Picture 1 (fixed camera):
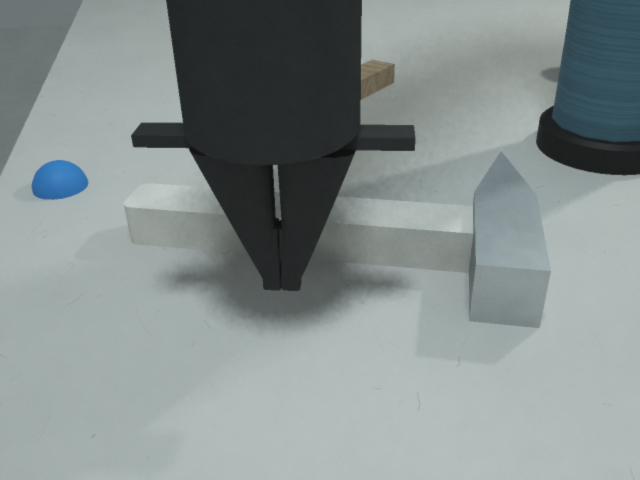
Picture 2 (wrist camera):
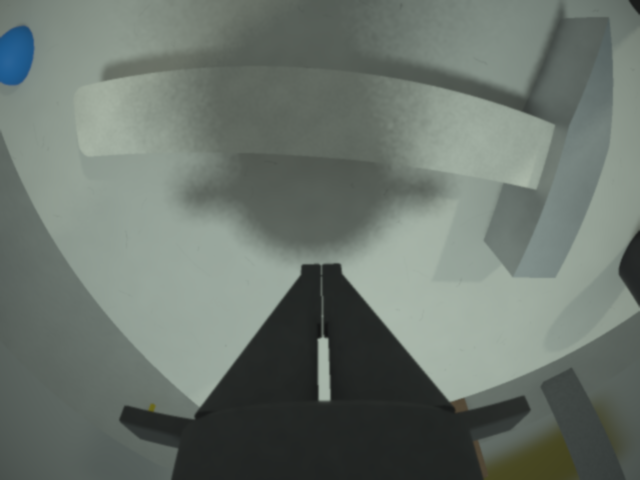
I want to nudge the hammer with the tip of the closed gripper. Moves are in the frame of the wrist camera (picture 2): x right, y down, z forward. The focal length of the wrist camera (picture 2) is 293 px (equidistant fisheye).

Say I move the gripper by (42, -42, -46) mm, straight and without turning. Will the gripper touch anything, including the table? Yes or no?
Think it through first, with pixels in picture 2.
Path of the gripper's tip: (321, 271) to (460, 145)
Height above the table: 19 mm to 37 mm
Nothing is in the way.
Answer: No

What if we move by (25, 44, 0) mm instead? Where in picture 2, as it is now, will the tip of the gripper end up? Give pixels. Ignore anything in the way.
(375, 364)
